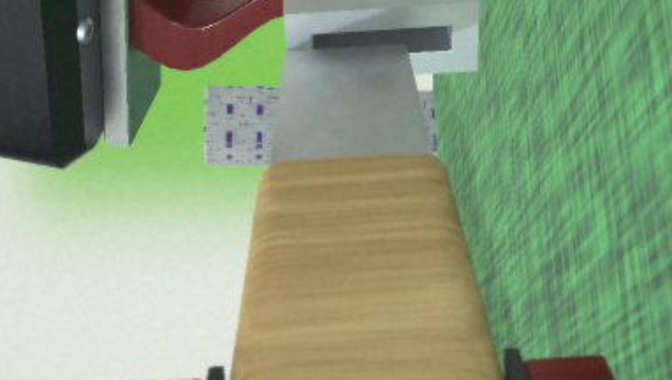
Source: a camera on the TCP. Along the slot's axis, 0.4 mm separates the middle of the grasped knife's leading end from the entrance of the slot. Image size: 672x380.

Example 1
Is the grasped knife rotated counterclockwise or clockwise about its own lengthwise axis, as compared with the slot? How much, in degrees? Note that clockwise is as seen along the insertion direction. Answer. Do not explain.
0°
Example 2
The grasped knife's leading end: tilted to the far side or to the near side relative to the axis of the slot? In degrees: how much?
Far side, 18°
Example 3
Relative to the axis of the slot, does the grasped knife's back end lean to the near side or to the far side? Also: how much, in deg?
Near side, 18°
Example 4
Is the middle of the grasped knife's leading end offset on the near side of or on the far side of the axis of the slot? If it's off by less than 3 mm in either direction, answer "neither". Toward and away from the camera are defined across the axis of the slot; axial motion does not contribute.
neither
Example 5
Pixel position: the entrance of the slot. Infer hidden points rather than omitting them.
(382, 43)
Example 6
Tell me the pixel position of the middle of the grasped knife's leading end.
(345, 49)
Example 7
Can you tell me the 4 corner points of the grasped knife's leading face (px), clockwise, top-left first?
(285, 50), (405, 43), (405, 48), (286, 55)
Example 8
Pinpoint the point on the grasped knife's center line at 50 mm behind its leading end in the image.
(352, 156)
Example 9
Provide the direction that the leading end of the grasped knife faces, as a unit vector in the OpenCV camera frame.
[-0.03, -0.35, 0.94]
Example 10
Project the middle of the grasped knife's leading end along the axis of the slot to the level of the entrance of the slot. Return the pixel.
(345, 48)
